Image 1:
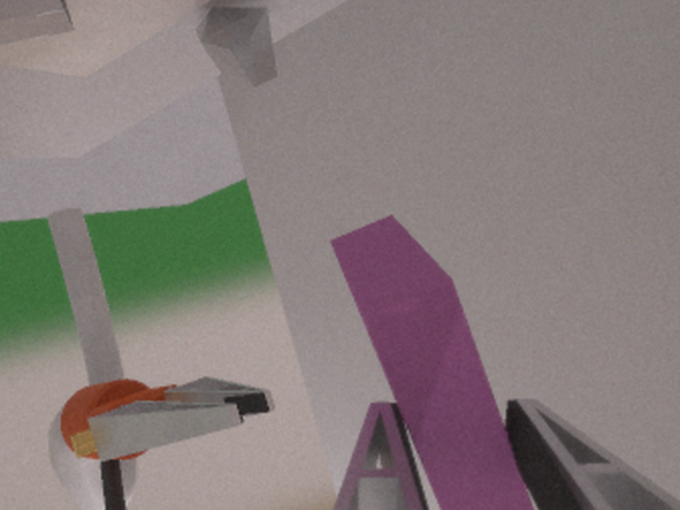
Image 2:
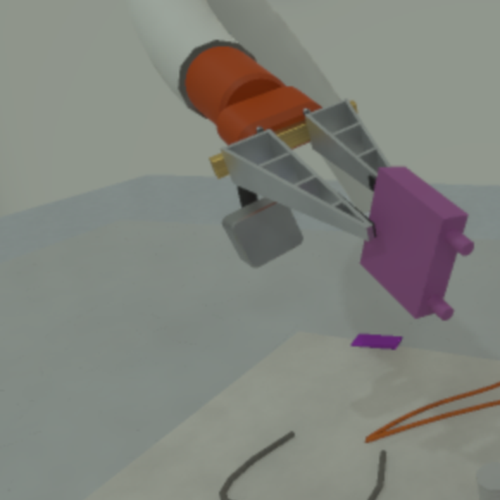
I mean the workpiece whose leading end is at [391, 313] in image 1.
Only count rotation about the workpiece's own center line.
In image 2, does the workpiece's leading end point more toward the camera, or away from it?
toward
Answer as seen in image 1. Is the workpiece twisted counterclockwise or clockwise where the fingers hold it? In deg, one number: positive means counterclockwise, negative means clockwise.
21
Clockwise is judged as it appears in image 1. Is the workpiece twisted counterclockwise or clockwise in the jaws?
counterclockwise
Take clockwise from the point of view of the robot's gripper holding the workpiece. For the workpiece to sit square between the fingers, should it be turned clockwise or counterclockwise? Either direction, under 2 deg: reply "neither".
clockwise
